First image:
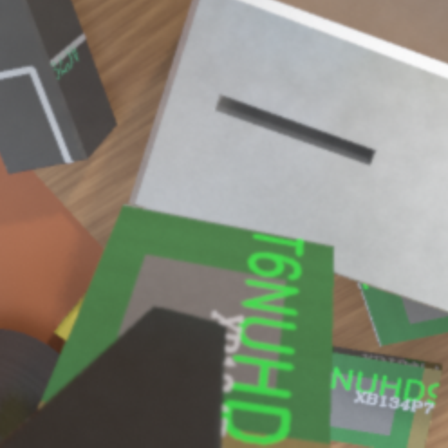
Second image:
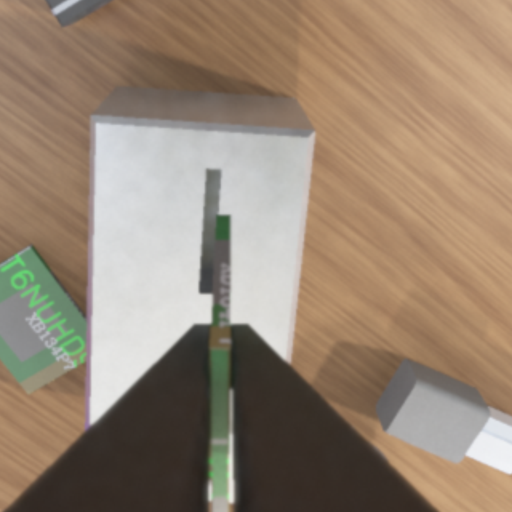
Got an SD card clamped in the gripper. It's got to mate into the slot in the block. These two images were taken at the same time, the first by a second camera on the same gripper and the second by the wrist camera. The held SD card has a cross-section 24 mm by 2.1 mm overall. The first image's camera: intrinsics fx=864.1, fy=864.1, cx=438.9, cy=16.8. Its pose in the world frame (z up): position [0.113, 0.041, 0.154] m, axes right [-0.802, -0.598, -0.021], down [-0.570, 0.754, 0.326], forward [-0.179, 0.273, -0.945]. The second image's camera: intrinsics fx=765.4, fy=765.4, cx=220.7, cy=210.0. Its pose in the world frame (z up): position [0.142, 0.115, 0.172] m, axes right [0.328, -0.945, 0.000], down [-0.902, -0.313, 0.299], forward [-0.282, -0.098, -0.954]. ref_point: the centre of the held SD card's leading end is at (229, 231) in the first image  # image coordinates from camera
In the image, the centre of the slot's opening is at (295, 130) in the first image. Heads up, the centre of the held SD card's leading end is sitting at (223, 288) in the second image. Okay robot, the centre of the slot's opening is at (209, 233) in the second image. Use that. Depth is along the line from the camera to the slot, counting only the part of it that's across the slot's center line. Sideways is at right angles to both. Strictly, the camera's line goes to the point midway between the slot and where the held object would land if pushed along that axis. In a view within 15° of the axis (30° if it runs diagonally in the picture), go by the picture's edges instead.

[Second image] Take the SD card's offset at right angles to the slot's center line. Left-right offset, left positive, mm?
-2.5 mm

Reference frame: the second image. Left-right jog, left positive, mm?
2.5 mm

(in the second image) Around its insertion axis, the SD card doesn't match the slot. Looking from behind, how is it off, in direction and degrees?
Counter-clockwise by 3.9°

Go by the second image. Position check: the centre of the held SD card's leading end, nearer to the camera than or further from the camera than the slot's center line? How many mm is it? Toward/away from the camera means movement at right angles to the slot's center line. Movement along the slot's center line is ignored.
nearer, 2.6 mm

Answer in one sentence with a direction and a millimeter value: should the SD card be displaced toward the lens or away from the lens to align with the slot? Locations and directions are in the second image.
It should be displaced 2.6 mm away from the lens.

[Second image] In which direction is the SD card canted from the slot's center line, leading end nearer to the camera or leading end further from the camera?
nearer
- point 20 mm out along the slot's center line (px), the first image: (268, 200)
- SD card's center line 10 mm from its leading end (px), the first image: (217, 289)
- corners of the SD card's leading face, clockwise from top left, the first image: (123, 202), (334, 244), (329, 258), (120, 218)
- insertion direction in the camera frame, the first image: [0.02, -0.33, 0.95]
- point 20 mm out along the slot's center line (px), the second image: (207, 273)
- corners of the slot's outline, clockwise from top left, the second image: (206, 168), (221, 169), (212, 294), (197, 293)
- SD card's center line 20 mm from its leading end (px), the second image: (221, 372)
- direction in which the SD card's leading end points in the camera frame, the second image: [0.02, -0.42, 0.91]
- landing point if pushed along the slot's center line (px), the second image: (223, 220)
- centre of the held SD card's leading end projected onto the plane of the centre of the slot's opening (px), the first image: (283, 110)

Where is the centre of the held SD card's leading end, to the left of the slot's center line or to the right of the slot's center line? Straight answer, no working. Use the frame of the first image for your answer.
left

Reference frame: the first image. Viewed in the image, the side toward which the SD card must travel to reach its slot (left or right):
Right
